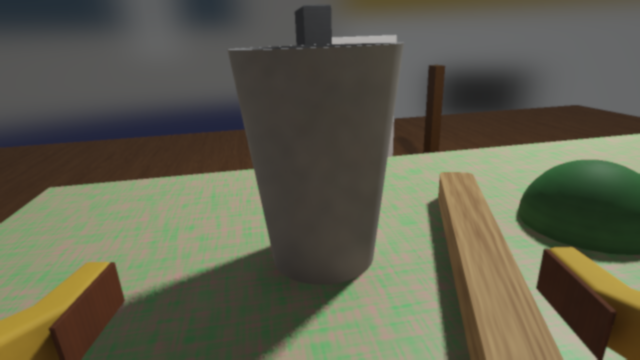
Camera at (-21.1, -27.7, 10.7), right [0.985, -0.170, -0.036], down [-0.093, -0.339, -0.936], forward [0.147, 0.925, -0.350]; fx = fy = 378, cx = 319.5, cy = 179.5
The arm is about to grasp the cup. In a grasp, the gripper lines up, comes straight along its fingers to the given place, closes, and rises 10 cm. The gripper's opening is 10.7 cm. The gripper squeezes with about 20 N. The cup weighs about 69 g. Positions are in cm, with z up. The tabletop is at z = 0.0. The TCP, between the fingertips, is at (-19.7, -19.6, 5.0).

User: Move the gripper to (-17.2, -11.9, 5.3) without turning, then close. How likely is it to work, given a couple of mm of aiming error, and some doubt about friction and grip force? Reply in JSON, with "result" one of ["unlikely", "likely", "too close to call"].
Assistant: {"result": "too close to call"}

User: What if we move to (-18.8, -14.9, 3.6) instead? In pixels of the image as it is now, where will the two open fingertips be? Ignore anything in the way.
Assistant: (193, 238) and (469, 229)

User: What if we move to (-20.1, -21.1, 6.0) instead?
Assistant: (69, 283) and (581, 267)

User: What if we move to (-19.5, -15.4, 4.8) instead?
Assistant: (164, 216) and (461, 207)
